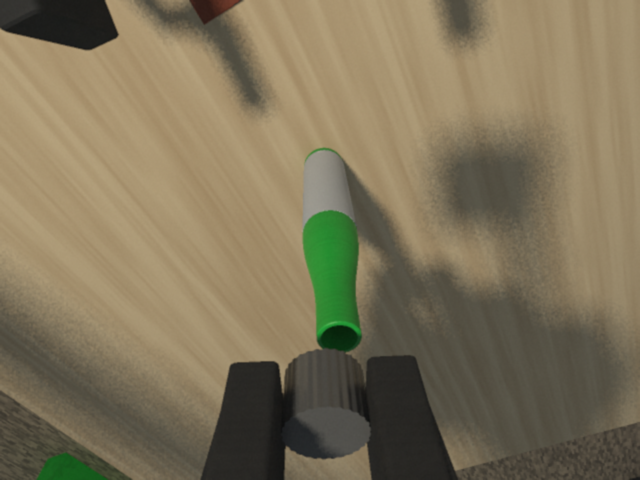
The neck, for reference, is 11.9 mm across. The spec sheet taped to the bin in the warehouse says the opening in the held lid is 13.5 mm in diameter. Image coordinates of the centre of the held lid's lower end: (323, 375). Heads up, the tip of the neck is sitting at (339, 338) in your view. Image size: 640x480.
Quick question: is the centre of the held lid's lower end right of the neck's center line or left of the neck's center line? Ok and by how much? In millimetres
left, 4.4 mm

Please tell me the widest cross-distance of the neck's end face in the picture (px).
46 px

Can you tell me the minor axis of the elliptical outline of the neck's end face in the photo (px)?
32 px

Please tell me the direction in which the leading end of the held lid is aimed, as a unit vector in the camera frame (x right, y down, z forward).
[-0.03, -0.54, 0.84]

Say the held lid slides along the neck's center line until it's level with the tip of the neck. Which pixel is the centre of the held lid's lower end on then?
(322, 339)

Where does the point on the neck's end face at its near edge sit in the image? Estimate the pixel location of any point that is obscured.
(338, 321)
